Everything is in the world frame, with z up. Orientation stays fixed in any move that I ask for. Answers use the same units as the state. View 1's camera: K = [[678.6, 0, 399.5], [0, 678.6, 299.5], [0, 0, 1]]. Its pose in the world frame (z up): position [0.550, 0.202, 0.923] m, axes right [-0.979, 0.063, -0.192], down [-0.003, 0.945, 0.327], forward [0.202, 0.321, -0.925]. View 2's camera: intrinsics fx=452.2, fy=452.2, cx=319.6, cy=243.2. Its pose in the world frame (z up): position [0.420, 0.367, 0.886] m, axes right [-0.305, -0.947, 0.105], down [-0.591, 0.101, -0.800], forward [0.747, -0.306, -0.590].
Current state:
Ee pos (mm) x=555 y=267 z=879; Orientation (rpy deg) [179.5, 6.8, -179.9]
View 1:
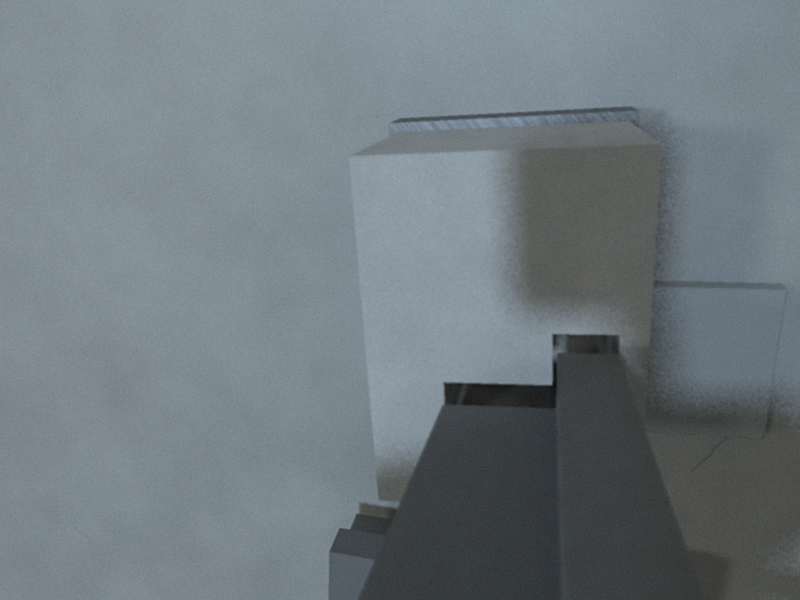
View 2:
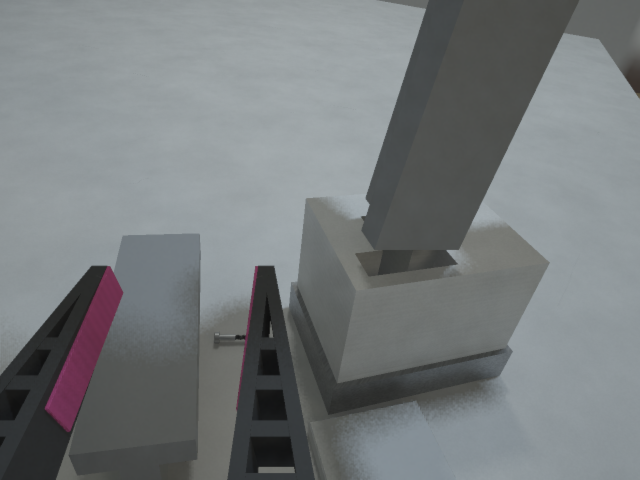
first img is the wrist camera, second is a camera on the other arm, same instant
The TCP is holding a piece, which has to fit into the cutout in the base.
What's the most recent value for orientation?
[179.5, 6.8, -179.9]
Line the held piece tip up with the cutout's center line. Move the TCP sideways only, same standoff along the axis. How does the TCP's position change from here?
x=0 y=-1 z=0
